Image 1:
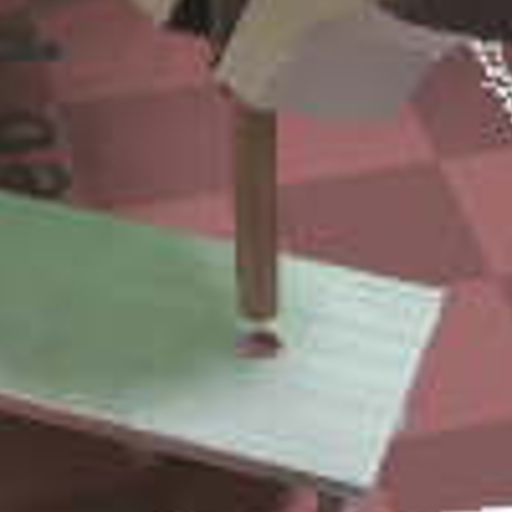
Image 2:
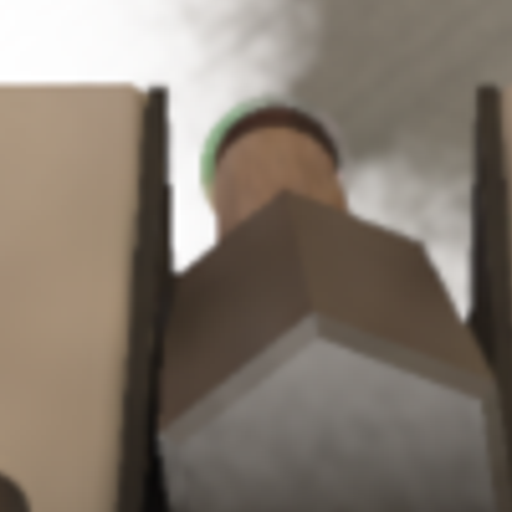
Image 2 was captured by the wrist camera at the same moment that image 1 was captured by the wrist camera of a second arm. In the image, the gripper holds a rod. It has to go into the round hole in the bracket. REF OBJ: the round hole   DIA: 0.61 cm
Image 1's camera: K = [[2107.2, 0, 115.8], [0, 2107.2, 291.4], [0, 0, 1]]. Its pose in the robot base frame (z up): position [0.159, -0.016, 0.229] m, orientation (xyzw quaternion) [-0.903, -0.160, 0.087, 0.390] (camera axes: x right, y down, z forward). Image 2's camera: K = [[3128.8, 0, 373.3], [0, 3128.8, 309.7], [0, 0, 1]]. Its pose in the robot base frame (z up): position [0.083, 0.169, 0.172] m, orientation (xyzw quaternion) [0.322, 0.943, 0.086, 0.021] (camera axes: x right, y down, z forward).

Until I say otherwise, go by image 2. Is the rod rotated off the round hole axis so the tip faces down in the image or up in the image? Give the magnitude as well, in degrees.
0.9° down
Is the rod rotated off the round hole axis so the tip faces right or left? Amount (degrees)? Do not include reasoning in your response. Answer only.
2.3° left
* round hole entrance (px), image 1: (258, 341)
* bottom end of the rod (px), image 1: (258, 312)
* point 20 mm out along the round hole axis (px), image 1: (260, 232)
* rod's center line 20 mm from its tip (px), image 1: (255, 198)
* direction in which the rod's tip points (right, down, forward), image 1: [0.07, 0.75, 0.66]
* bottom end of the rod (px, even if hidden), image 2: (275, 188)
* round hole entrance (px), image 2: (275, 171)
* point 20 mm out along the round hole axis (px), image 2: (268, 235)
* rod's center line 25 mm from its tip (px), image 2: (292, 269)
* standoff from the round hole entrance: 5.5 mm
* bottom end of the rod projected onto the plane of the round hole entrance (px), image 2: (277, 172)
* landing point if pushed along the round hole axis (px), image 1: (258, 341)
